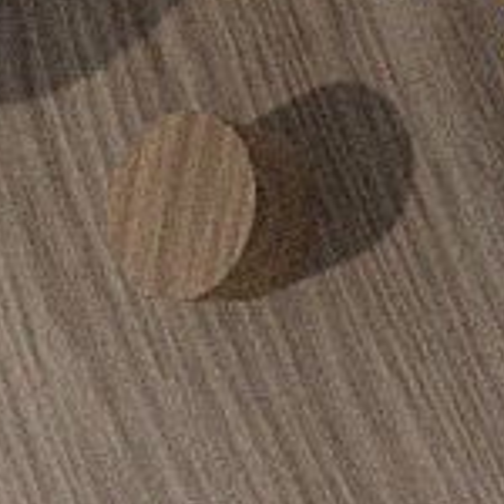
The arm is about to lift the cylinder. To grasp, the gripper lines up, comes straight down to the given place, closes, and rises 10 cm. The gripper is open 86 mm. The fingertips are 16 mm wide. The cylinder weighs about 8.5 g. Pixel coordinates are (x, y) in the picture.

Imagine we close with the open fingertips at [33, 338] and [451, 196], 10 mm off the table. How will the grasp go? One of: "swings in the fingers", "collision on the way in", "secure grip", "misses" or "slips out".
secure grip
